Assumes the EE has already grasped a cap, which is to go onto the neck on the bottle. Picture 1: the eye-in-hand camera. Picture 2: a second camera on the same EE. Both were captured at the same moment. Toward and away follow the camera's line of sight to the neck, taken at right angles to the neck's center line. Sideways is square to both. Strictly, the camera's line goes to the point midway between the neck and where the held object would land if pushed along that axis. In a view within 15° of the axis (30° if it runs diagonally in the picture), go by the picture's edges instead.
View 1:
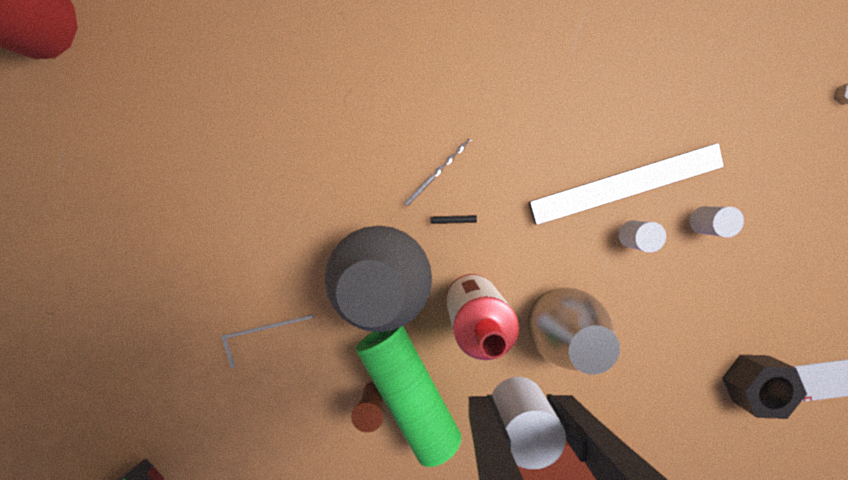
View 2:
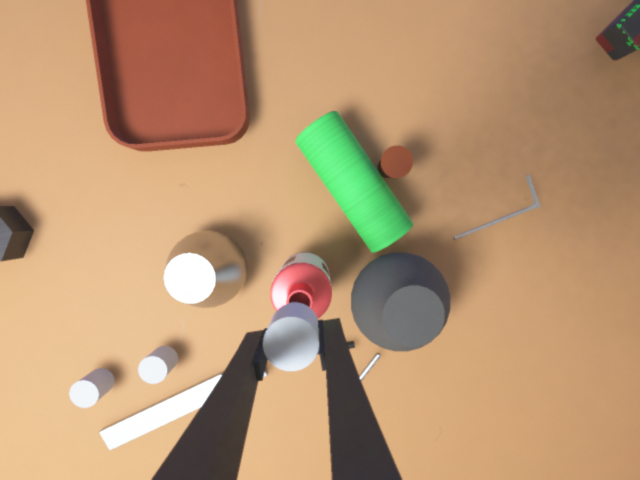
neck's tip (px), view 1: (494, 345)
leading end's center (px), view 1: (516, 401)
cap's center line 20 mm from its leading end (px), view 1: (532, 436)
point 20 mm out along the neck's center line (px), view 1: (502, 363)
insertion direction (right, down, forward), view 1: [0.00, -0.12, 0.99]
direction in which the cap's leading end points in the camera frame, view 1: [0.00, -0.12, 0.99]
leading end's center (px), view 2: (294, 325)
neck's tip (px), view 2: (299, 302)
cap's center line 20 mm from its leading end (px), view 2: (291, 342)
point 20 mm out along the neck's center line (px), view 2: (297, 312)
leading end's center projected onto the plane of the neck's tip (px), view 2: (300, 299)
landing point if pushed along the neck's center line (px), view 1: (492, 348)
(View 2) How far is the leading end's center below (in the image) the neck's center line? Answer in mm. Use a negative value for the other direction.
-1.9
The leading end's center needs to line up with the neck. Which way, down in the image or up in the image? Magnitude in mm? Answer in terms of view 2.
down, 1.9 mm
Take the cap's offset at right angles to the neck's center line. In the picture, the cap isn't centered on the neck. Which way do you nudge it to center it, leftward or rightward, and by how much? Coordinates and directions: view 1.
Rightward, 1.5 mm
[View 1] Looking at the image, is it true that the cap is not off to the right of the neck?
Yes
